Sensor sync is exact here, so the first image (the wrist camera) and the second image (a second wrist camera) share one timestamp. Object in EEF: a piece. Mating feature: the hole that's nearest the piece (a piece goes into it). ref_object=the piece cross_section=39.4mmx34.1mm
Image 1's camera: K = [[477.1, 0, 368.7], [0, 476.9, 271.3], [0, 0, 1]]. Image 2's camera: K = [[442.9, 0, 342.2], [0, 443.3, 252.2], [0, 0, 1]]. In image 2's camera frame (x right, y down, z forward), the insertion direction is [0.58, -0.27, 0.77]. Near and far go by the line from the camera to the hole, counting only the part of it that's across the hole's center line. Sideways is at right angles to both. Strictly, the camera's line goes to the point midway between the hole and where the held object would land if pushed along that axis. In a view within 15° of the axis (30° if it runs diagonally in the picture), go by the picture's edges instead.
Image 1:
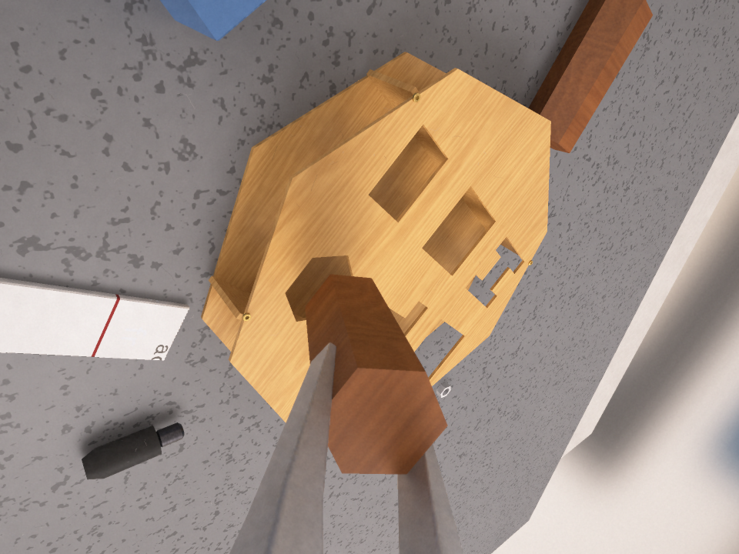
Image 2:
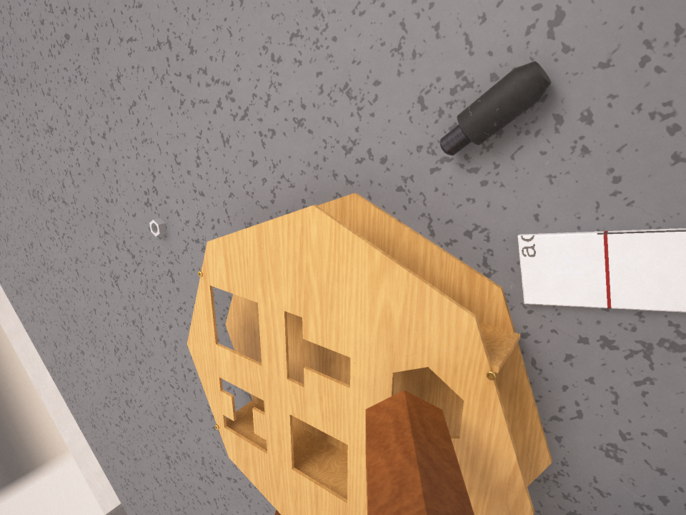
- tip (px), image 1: [346, 310]
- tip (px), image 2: [403, 428]
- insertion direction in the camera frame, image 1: [-0.59, -0.50, 0.64]
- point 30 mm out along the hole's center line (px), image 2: [394, 441]
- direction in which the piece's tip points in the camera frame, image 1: [-0.16, -0.27, 0.95]
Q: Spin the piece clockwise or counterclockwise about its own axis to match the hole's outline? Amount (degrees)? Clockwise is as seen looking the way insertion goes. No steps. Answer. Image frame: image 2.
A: clockwise, 2.7°
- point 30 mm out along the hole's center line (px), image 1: [356, 322]
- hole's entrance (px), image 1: [322, 288]
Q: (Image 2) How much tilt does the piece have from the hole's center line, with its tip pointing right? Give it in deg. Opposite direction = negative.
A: -27.4
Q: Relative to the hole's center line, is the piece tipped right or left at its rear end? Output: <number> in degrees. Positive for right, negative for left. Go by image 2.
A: +27.4
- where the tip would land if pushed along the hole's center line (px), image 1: [324, 288]
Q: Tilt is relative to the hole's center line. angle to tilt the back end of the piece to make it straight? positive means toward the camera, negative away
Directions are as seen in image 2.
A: -20.4°
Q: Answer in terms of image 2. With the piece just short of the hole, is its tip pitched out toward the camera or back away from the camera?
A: Back away from the camera
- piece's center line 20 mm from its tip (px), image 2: [408, 460]
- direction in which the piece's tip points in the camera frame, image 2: [0.03, -0.26, 0.96]
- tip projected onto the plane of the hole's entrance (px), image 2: [422, 404]
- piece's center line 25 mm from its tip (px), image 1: [353, 330]
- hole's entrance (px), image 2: [425, 404]
